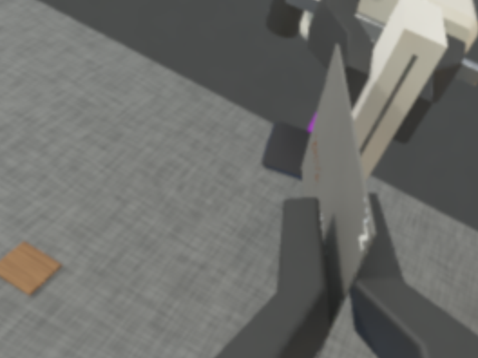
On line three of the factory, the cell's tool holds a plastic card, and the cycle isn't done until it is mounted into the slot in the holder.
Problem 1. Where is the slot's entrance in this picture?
(378, 120)
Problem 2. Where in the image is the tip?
(318, 111)
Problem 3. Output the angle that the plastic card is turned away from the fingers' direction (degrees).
0°
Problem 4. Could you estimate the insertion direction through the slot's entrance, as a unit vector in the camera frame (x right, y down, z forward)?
[0.15, -0.64, 0.75]
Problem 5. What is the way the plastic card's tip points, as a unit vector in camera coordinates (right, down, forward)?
[-0.04, -0.69, 0.73]
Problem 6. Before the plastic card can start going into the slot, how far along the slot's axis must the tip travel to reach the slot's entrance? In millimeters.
1 mm
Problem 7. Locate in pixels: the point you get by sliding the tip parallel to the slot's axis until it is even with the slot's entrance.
(318, 110)
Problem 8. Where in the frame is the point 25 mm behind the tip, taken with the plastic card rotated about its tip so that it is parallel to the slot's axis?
(309, 149)
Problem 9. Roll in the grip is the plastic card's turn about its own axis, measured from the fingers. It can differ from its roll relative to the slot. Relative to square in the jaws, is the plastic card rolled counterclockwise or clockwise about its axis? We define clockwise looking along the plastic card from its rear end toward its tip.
Clockwise
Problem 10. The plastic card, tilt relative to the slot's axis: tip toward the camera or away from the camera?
Toward
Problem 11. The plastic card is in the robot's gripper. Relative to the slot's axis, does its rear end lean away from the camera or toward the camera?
Away
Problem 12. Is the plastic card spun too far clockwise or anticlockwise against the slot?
anticlockwise
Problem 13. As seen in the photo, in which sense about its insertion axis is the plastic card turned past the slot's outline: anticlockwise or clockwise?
anticlockwise
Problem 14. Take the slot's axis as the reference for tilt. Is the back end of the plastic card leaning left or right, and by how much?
Right, 11°
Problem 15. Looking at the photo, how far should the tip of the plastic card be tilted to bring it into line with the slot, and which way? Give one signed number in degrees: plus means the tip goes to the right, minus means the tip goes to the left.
11°
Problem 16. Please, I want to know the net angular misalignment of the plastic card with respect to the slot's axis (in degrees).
11°
